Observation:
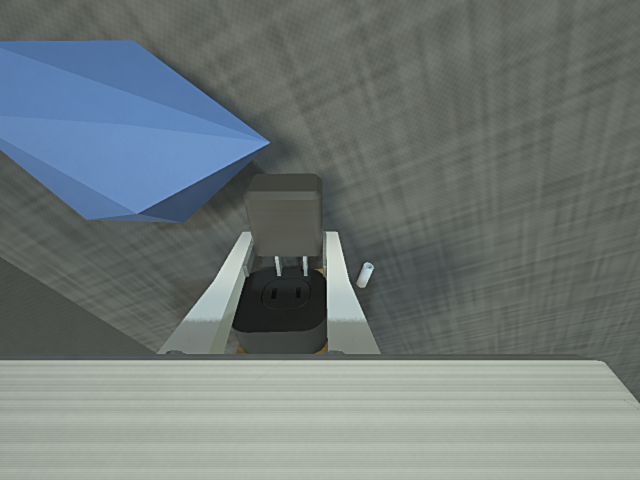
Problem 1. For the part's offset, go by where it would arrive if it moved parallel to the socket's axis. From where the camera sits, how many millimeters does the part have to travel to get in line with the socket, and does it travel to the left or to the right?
5.5 mm, to the left
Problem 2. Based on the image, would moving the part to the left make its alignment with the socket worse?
No
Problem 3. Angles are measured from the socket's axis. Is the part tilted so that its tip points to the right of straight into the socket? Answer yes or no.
no
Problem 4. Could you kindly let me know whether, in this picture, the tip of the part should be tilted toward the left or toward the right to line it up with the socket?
The tip should be tilted toward the right.
